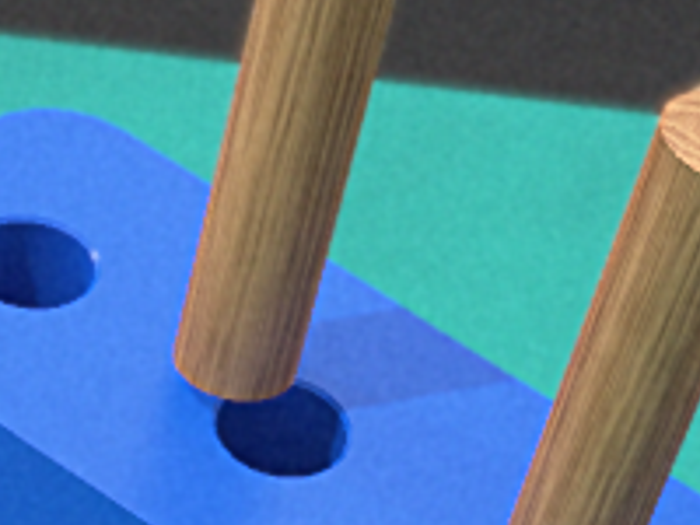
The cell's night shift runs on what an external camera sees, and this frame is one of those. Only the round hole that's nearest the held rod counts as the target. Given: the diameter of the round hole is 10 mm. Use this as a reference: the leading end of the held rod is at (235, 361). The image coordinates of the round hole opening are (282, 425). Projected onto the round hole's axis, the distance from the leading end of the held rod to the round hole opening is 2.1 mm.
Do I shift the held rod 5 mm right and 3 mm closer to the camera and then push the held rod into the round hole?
Not yet. Swing the held rod's back end 7° closer to the camera, pivoting on its leading end. Then make that move, and slide it straight in.
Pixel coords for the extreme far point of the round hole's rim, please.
(294, 381)
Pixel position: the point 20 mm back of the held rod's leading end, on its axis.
(289, 146)
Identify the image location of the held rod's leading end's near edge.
(223, 398)
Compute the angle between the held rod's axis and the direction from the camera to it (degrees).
53
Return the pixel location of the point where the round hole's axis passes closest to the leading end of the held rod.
(288, 406)
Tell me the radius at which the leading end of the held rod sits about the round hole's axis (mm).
6
